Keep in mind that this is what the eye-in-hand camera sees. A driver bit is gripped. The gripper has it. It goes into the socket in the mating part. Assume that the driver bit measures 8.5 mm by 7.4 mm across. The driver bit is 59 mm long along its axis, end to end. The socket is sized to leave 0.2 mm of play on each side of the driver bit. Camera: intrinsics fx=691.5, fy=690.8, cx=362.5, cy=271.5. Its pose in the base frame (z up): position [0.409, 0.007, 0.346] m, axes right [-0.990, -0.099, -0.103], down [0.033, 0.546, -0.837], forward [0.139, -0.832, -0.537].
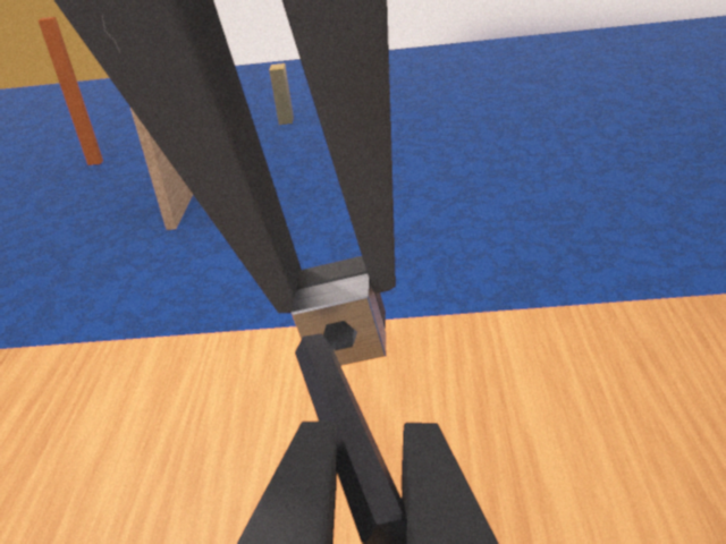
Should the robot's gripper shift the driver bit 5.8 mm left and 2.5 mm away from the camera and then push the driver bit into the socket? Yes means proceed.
No. That move goes the wrong way. Swing the driver bit's tail end 15 deg left and 6 deg away from the camera, pivoting on its tip. Turn it 13 deg counterclockwise, as seen from its tail end. Move the driver bit 5.8 mm right and 2.5 mm away from the camera. Then push it straight in.
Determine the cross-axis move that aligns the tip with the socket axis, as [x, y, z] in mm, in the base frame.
[-5.1, -0.1, -3.7]
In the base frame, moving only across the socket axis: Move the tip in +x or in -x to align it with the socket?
-x
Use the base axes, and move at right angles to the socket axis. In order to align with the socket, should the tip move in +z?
No
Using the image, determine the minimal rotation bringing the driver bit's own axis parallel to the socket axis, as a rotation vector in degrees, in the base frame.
[-3, 1, -16]
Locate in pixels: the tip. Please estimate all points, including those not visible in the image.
(312, 348)
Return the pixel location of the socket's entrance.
(339, 335)
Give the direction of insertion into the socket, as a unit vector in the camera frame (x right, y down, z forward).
[0.02, -0.46, 0.89]
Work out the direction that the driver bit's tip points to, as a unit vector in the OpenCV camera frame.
[-0.26, -0.38, 0.89]
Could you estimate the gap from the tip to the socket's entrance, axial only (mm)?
10.1
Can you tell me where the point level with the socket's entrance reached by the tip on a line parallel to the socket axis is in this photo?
(316, 324)
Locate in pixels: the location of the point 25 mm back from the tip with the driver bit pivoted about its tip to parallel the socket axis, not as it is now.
(302, 421)
